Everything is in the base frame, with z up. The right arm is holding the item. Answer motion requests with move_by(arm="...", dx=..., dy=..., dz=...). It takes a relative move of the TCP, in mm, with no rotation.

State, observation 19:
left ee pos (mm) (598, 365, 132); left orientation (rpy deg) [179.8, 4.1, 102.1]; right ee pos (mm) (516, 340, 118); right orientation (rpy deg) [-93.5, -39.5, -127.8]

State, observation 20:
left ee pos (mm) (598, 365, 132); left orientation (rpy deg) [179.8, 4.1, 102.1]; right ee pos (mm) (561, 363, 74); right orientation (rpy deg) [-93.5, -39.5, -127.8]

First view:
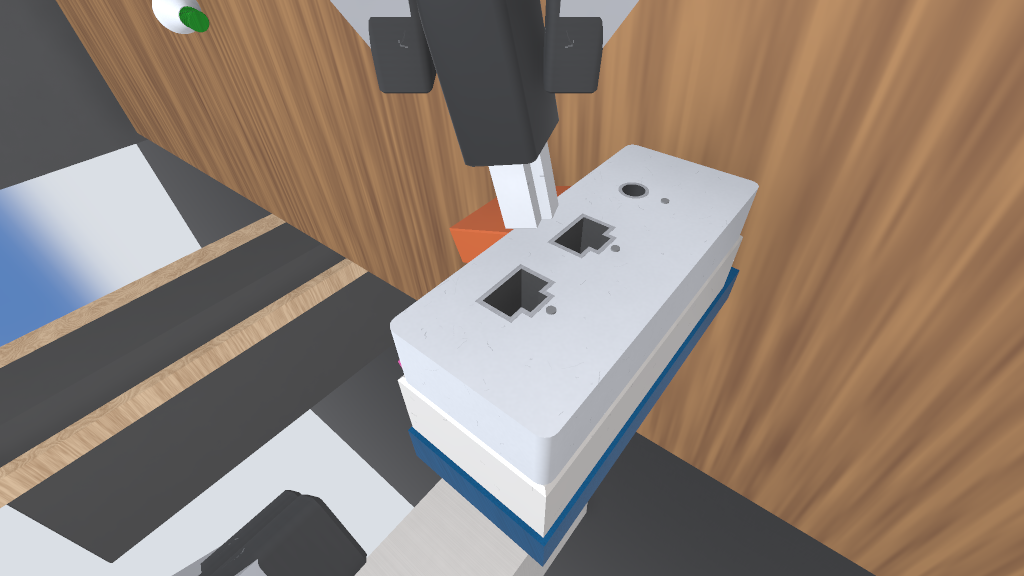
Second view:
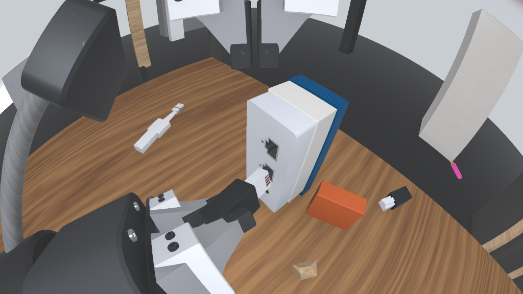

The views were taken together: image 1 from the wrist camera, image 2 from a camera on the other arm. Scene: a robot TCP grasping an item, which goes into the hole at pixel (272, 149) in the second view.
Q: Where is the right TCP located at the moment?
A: (561, 363, 74)
